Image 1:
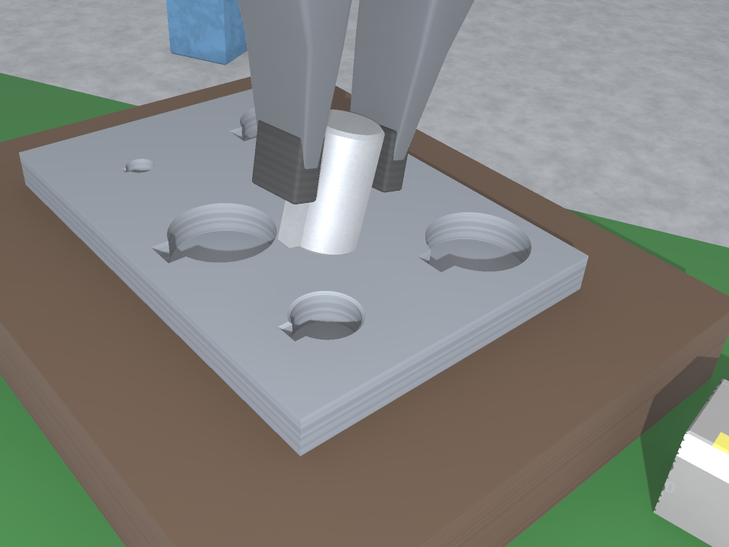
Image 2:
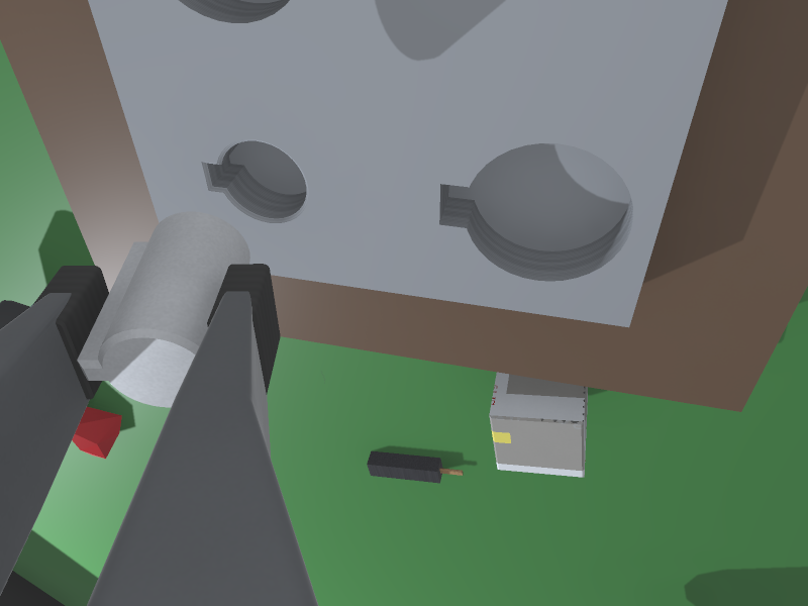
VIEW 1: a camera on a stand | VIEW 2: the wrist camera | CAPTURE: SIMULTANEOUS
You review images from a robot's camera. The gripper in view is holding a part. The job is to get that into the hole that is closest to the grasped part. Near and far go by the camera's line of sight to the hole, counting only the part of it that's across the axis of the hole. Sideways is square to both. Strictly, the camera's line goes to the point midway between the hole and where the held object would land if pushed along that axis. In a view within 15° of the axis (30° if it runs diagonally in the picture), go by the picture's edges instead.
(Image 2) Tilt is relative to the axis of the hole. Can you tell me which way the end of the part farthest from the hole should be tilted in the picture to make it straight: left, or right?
Left
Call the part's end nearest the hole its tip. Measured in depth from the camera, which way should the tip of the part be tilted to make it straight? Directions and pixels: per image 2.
Toward the camera
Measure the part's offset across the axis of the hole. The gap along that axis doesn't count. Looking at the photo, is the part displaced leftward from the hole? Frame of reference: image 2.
Yes
